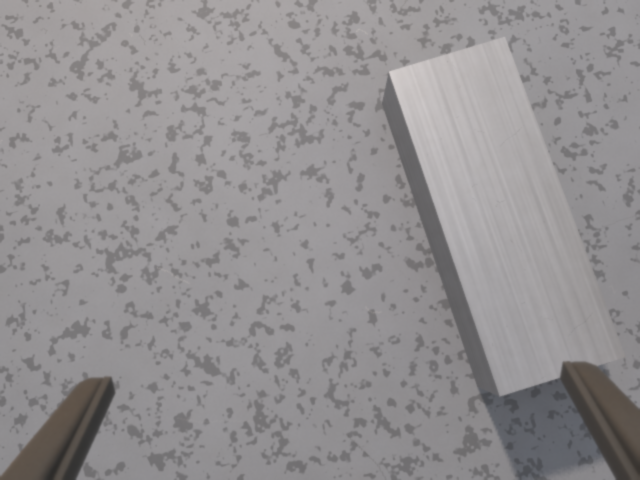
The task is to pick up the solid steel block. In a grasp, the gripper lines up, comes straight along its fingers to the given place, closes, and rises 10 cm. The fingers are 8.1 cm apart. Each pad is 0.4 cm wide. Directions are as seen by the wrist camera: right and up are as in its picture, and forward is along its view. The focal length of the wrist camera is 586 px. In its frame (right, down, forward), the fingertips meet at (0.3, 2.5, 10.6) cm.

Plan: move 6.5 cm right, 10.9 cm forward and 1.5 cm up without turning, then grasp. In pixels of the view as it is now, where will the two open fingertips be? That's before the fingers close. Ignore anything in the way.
(395, 271) and (616, 263)

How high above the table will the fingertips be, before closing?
1.7 cm

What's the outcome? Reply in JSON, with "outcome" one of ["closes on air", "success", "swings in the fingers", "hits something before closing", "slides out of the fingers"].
{"outcome": "swings in the fingers"}
